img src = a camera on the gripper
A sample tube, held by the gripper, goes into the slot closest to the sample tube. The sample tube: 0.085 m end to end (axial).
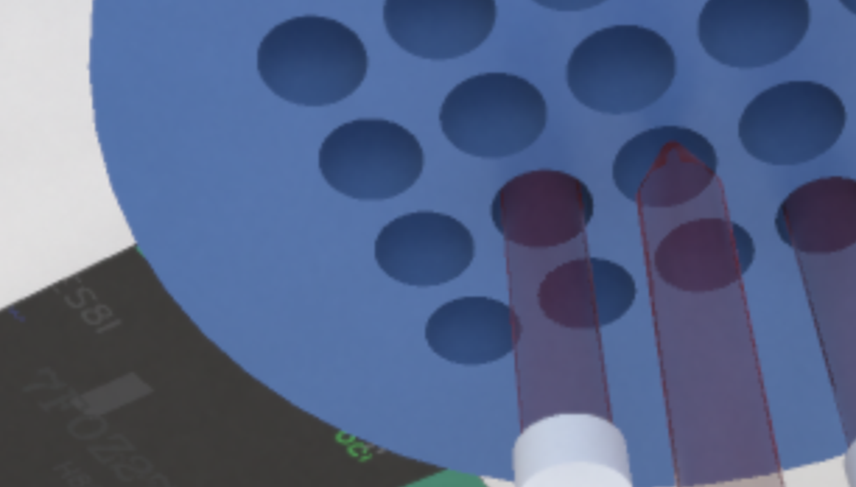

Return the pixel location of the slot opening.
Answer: (664, 167)
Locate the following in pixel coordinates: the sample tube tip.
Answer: (672, 149)
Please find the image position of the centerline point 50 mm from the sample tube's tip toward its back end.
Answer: (723, 451)
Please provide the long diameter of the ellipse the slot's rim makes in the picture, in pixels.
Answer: 106 px
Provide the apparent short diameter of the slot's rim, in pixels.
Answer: 80 px
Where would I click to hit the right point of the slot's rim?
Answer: (716, 156)
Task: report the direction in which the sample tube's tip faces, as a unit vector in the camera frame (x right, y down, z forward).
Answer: [0.01, -0.63, 0.78]
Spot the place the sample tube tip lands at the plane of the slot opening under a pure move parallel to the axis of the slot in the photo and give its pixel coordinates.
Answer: (670, 140)
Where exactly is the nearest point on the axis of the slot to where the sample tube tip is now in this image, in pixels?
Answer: (666, 176)
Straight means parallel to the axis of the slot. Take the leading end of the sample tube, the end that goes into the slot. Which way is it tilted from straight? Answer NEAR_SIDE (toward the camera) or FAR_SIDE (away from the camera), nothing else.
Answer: FAR_SIDE
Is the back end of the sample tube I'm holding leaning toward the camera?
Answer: Yes.
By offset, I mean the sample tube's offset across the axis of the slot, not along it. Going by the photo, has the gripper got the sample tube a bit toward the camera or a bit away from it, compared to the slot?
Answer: A bit toward the camera, 4 mm.
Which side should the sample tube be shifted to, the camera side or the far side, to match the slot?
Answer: The far side, 4 mm.
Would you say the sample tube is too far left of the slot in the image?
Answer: No
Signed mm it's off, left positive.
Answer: -1 mm
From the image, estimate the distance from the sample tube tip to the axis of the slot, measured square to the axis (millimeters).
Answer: 4 mm
